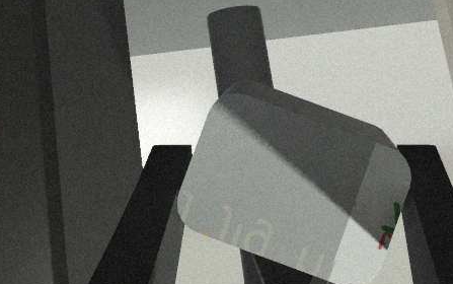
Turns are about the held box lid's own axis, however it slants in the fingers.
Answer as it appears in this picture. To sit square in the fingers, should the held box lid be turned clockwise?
No

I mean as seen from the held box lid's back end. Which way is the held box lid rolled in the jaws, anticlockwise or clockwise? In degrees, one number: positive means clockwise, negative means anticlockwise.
20.0

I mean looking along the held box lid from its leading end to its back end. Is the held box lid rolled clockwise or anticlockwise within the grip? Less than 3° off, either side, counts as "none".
Anticlockwise
